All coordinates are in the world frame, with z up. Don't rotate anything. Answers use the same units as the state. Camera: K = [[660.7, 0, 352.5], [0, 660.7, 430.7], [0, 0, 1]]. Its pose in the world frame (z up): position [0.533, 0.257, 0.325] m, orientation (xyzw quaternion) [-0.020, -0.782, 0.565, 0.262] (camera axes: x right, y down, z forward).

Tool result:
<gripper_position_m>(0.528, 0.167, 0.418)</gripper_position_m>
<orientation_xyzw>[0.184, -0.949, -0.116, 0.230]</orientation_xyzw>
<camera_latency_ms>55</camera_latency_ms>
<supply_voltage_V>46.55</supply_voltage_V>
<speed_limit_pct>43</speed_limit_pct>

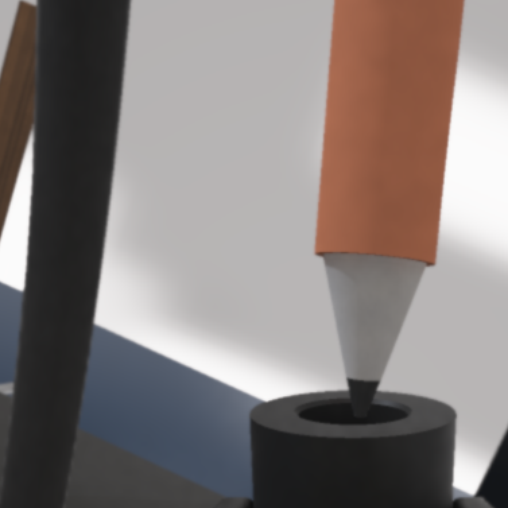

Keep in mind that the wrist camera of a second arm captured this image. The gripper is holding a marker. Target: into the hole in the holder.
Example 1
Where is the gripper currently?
(0.528, 0.167, 0.418)
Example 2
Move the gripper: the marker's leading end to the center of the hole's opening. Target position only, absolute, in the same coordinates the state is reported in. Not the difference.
(0.524, 0.156, 0.416)
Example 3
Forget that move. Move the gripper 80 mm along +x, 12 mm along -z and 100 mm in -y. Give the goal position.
(0.608, 0.067, 0.406)
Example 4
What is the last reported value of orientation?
[0.184, -0.949, -0.116, 0.230]
